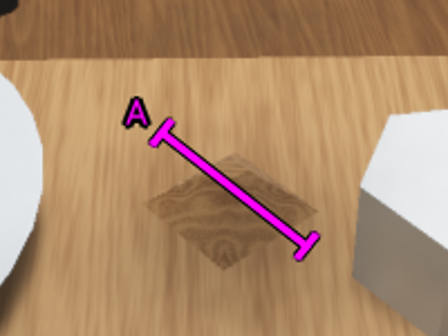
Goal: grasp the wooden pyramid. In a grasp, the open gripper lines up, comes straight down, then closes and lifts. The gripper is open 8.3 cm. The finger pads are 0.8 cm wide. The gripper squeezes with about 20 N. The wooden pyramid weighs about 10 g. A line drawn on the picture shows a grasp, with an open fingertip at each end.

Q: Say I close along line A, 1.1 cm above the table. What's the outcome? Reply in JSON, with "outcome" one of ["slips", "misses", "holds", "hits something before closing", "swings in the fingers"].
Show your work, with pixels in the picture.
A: Open fingertips: (161, 132) and (306, 246)
Way in: clear.
The fingers overlap it by 0.8 cm from their tips.
They meet a corner or a slope.
That's too steep for friction to hold.
Answer: {"outcome": "slips"}
